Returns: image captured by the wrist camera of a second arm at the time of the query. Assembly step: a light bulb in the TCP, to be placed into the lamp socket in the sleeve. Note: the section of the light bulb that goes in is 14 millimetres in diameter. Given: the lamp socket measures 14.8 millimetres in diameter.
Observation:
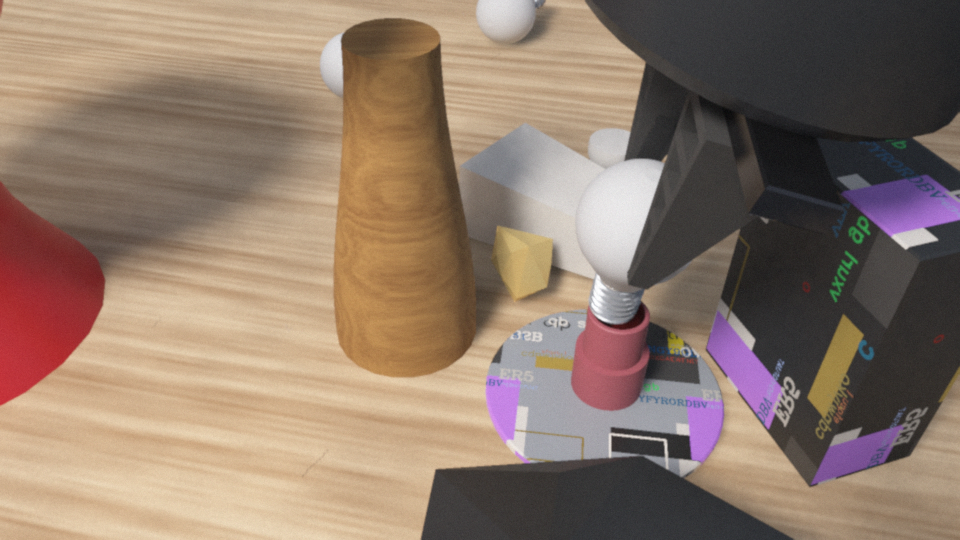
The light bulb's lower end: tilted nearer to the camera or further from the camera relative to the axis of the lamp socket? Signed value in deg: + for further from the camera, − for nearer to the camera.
6.7
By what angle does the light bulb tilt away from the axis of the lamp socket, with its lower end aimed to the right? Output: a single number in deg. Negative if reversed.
-5.6
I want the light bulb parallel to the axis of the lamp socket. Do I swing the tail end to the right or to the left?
left
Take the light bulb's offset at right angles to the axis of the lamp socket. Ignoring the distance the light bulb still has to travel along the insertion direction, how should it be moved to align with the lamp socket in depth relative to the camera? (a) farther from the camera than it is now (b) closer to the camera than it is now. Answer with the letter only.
a
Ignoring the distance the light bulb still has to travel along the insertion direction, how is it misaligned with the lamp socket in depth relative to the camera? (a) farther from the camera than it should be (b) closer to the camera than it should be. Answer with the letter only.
b
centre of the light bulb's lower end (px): [612, 305]
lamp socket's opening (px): [619, 311]
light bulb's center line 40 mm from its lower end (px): [646, 200]
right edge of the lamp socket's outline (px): [645, 316]
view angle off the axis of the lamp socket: 47.9°
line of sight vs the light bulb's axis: 41.8°
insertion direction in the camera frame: [-0.02, 0.76, 0.65]
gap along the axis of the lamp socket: 3 mm
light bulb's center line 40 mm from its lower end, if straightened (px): [632, 186]
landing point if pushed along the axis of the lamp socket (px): [610, 313]
